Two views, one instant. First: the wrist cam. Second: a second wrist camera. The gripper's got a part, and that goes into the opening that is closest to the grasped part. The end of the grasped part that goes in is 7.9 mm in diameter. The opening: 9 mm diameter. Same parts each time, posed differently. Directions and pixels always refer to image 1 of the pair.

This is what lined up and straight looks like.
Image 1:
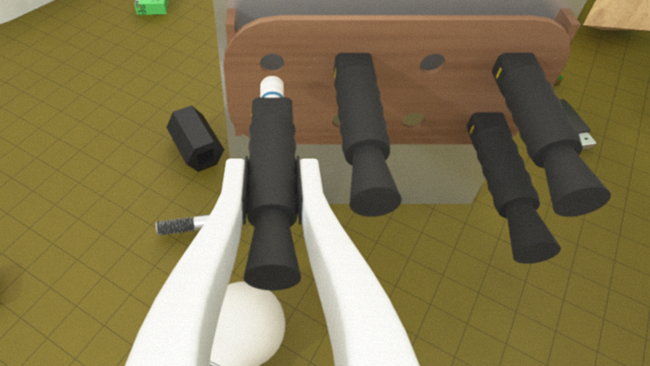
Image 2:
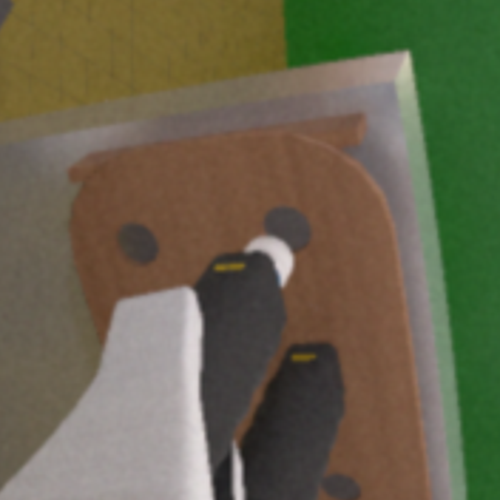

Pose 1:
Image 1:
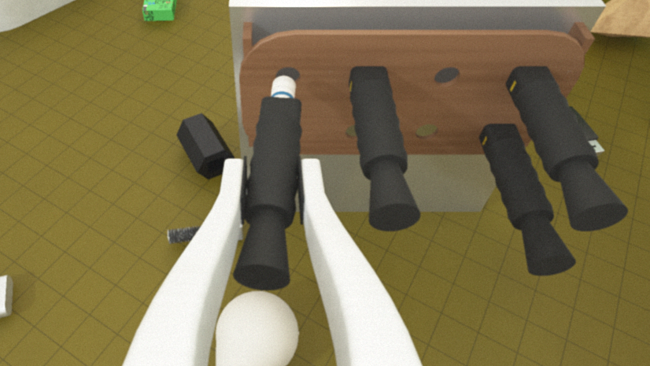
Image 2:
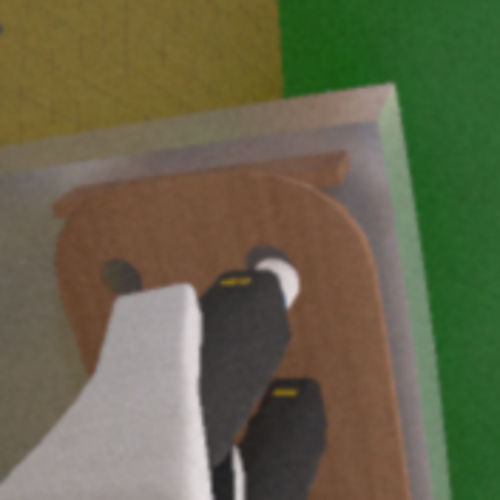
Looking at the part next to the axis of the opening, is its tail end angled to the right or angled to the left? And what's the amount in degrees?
left, 5.4°
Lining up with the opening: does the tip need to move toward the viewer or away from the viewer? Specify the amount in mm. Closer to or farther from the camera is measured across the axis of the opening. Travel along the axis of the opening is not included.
away, 4.1 mm
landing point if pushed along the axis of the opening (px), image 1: (283, 68)
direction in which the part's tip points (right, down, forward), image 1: [0.09, -0.78, 0.62]

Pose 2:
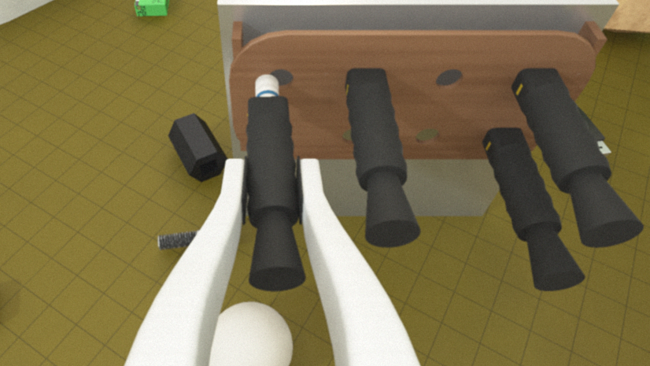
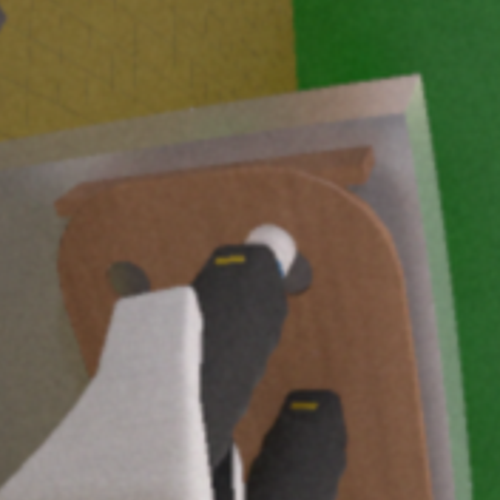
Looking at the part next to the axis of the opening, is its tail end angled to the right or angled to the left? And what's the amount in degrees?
right, 2.5°
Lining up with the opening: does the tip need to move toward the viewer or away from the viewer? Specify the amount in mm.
toward, 1.3 mm
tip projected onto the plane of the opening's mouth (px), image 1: (266, 82)
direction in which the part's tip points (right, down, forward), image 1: [-0.04, -0.80, 0.60]

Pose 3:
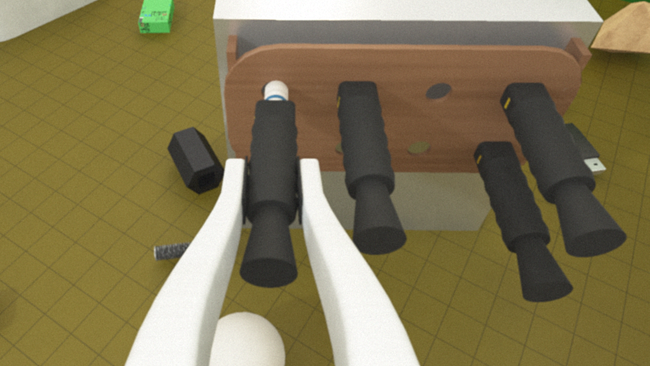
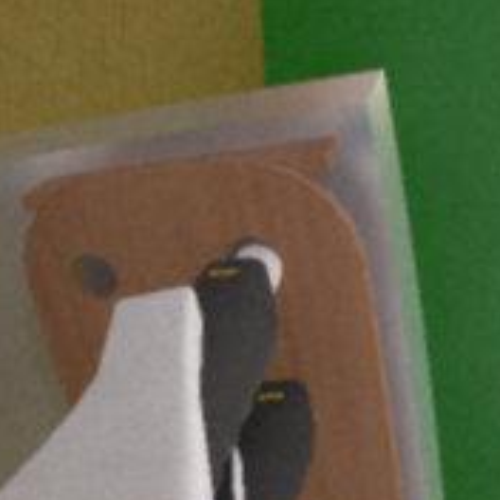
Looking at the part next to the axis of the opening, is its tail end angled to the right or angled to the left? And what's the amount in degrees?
left, 1.1°
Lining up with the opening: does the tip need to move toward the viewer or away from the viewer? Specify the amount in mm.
away, 1.2 mm
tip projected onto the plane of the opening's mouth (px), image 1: (276, 88)
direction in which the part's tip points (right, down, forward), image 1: [0.03, -0.74, 0.67]

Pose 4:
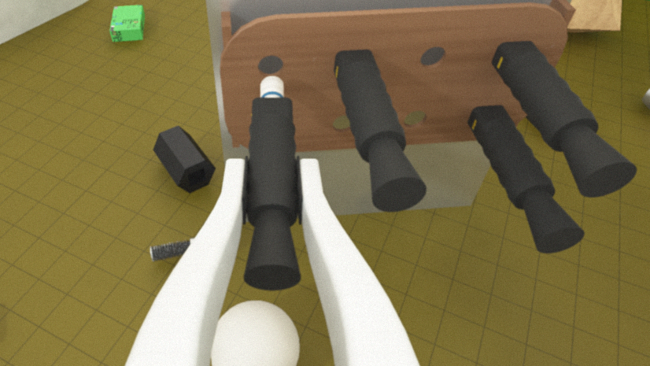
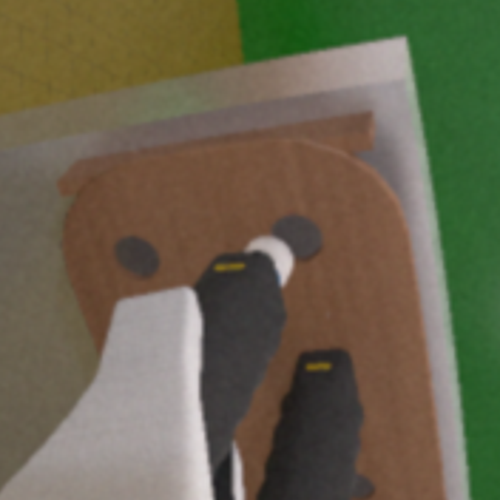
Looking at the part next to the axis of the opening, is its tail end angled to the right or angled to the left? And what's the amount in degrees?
left, 5.4°
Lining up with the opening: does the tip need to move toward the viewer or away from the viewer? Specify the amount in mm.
toward, 3.6 mm
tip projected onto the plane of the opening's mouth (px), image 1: (270, 75)
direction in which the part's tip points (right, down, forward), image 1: [0.00, -0.78, 0.62]
